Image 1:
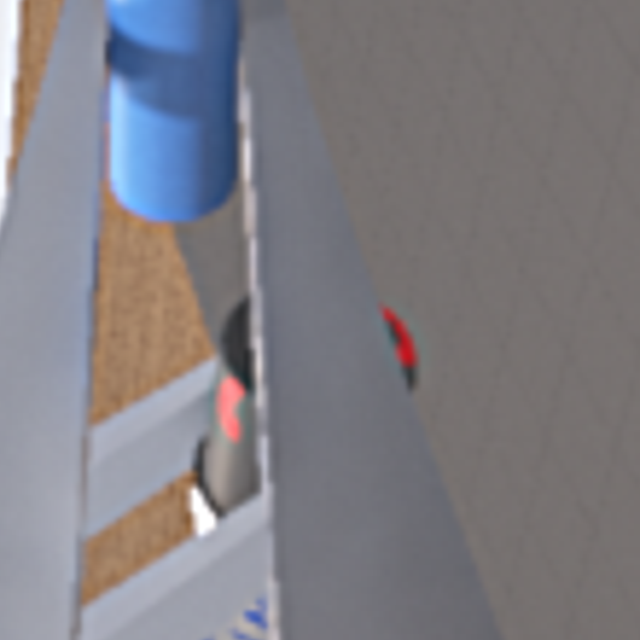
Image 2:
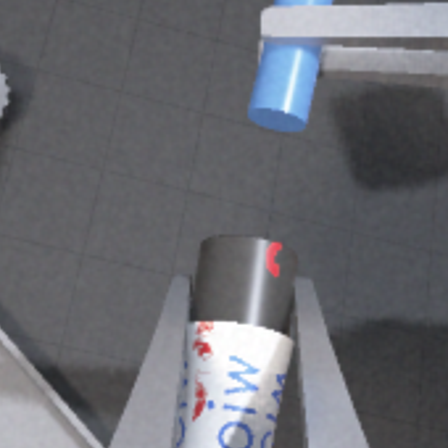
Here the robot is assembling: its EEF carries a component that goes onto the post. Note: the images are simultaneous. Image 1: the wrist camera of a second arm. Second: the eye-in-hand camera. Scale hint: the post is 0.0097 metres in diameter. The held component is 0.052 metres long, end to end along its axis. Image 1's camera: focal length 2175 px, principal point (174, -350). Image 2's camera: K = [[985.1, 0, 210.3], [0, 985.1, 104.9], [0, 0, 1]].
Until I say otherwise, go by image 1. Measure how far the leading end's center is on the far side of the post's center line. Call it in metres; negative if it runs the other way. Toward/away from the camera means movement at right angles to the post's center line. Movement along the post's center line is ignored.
0.001
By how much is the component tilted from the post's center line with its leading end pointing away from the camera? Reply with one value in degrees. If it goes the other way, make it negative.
5
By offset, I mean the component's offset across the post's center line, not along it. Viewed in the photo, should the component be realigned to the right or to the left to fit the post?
Left
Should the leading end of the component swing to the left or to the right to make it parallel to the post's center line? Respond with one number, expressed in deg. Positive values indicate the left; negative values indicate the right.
4
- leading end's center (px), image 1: (318, 347)
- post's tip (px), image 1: (174, 175)
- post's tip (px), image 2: (276, 120)
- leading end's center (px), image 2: (248, 250)
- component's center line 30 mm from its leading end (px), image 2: (224, 436)
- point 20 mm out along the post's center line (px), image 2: (249, 238)
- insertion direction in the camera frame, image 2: [0.23, -0.91, 0.34]
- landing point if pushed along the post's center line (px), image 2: (273, 143)
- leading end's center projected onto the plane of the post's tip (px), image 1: (326, 175)
